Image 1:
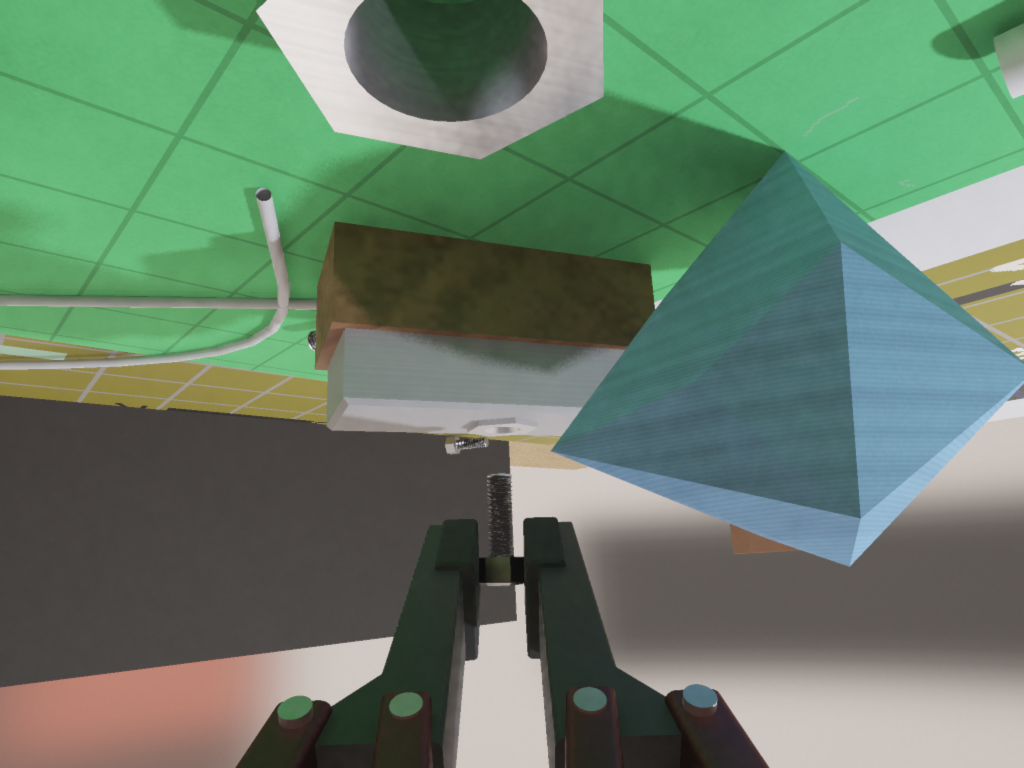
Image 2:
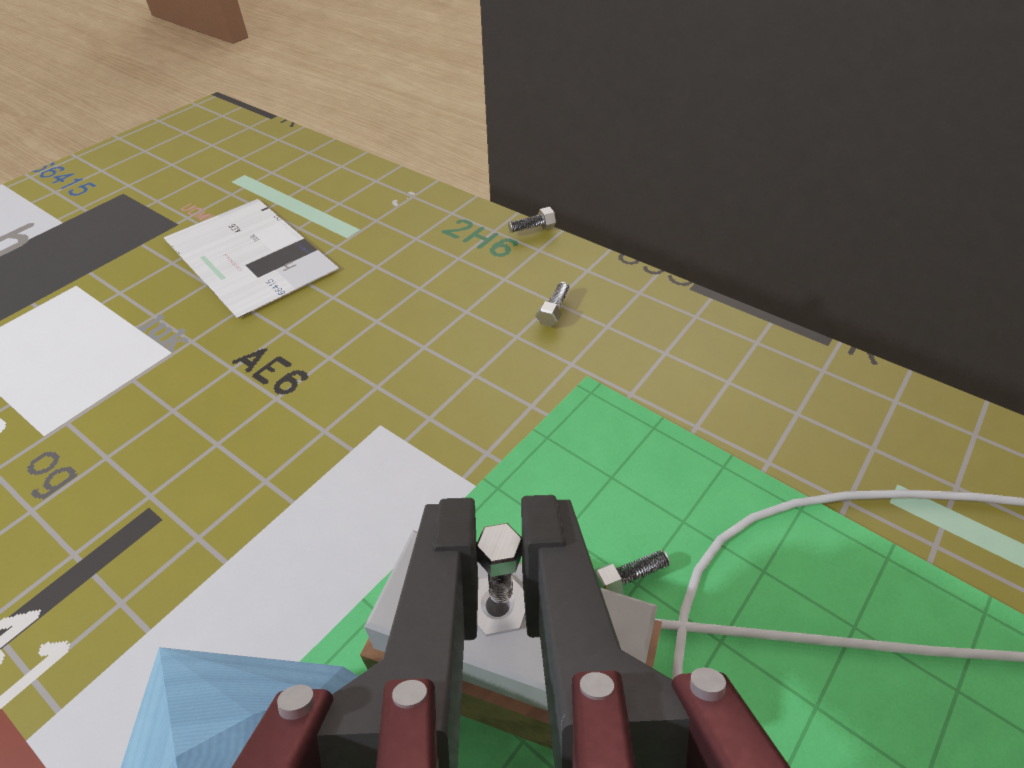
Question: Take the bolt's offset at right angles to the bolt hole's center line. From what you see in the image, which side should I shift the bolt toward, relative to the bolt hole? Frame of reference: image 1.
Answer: The right
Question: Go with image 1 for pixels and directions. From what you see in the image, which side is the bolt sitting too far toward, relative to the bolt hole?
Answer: The left
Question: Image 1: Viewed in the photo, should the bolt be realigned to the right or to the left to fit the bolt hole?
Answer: Right
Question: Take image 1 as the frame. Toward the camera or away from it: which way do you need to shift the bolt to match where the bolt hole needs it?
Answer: Away
